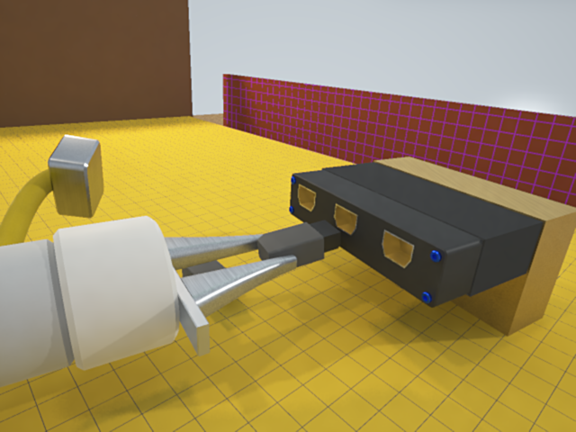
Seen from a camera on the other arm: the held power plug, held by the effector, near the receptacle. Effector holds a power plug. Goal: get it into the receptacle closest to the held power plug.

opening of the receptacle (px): (345, 220)
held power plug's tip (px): (332, 234)
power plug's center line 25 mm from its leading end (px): (302, 243)
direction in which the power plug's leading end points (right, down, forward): [0.91, -0.24, 0.35]
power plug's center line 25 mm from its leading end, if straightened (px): (304, 241)
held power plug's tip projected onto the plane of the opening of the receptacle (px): (338, 233)

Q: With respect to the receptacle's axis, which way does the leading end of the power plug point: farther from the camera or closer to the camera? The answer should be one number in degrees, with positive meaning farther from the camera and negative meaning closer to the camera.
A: -9.6

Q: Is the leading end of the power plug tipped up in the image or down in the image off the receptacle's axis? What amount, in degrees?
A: 3.5° up

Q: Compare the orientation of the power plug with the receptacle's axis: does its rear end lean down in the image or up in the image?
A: down

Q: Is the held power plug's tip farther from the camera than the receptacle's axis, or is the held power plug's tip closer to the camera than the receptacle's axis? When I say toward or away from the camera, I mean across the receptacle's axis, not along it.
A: farther

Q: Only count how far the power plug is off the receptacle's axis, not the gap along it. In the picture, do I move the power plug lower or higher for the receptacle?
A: Move it higher in the picture.

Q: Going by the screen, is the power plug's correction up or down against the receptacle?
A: The correction is up on the screen.
